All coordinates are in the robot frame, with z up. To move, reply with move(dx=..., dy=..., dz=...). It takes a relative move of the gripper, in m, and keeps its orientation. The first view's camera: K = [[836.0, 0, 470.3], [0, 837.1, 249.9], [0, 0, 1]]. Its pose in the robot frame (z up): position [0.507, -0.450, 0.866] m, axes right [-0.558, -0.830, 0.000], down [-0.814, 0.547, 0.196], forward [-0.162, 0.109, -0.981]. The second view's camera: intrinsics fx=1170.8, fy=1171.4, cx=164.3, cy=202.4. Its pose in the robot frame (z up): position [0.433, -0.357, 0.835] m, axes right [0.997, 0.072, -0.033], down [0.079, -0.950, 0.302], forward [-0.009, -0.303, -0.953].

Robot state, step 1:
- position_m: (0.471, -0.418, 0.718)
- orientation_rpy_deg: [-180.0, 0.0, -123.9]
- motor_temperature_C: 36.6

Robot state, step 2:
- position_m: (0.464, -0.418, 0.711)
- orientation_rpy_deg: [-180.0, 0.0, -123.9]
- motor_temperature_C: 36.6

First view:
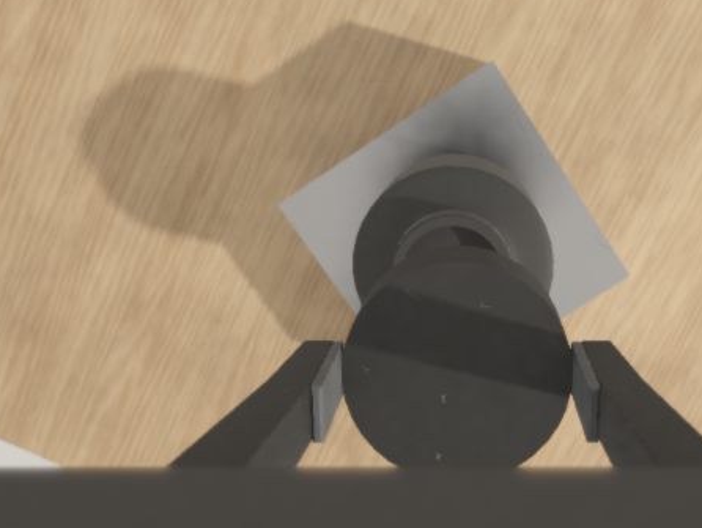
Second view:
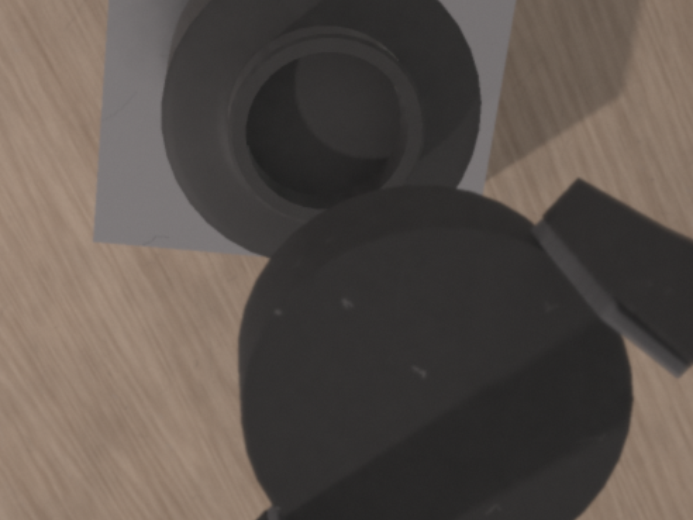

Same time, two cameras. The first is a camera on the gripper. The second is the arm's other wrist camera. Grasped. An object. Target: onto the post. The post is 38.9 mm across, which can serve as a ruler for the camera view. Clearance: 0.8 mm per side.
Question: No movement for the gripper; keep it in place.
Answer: move(dx=0.000, dy=0.000, dz=0.000)

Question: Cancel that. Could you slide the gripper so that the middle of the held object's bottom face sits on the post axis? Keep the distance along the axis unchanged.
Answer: move(dx=-0.003, dy=0.006, dz=0.000)

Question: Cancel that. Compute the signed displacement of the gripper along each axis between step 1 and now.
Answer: (-0.007, 0.000, -0.007)
